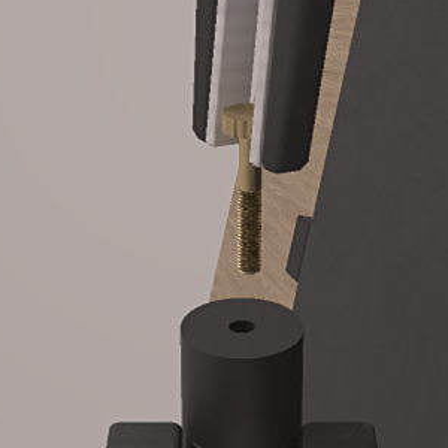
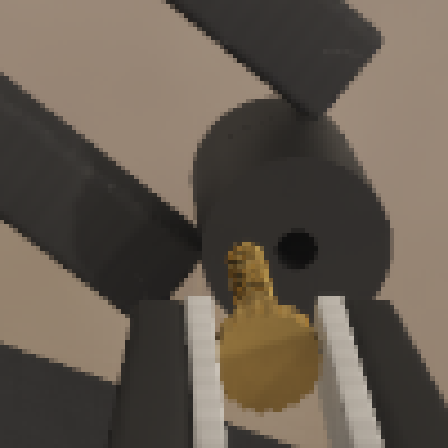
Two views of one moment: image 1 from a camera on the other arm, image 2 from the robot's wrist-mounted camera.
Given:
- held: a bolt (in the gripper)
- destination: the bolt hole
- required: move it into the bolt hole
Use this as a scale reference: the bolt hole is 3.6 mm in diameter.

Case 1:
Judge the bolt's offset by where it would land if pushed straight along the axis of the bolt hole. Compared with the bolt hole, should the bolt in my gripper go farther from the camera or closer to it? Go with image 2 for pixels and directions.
It should go farther from the camera.

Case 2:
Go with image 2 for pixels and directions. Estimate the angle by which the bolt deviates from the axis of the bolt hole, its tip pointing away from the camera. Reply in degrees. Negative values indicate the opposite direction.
0
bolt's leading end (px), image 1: (249, 269)
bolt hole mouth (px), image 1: (241, 326)
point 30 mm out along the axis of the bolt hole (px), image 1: (241, 113)
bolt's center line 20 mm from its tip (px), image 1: (250, 119)
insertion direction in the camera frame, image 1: [0.00, 0.97, 0.24]
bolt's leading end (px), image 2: (245, 259)
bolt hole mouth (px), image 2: (296, 250)
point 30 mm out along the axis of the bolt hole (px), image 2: (341, 388)
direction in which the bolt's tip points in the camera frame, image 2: [0.00, -0.38, 0.92]
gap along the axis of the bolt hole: 11 mm
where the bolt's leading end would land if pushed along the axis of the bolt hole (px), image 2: (236, 218)
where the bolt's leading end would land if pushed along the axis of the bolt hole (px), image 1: (249, 349)
